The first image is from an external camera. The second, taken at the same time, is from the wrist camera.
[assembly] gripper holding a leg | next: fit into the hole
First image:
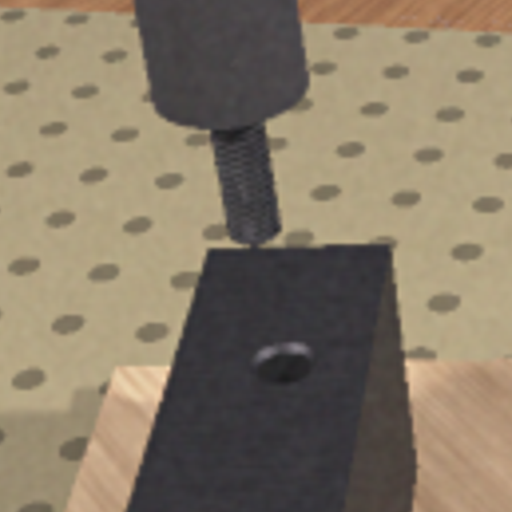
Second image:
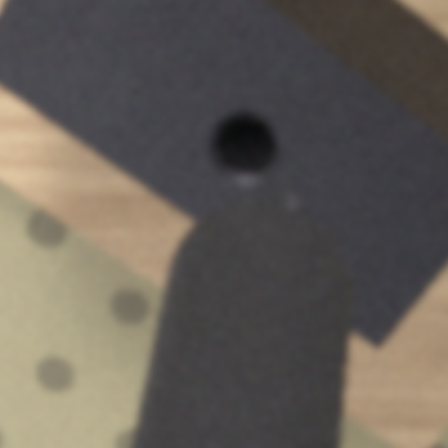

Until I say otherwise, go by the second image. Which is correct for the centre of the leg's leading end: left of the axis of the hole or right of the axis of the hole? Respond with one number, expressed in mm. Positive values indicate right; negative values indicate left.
4.7
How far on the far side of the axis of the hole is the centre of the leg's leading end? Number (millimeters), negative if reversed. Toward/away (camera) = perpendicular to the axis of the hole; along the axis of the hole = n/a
0.1
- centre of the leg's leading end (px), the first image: [255, 232]
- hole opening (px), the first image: [283, 363]
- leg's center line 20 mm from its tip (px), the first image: [234, 112]
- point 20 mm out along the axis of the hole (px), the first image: [264, 253]
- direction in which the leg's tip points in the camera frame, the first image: [0.08, 0.79, 0.60]
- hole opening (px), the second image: [246, 148]
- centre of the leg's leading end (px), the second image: [271, 214]
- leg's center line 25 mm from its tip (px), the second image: [259, 296]
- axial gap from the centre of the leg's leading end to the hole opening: 20.9 mm
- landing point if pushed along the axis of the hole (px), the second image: [280, 155]
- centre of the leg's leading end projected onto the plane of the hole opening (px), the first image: [275, 347]
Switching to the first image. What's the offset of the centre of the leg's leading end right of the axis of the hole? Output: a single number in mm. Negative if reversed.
-0.8
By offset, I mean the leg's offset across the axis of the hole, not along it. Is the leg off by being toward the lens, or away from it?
Away from the lens, 4.6 mm.
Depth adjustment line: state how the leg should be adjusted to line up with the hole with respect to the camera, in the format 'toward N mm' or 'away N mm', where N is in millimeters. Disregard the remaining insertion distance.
toward 4.6 mm
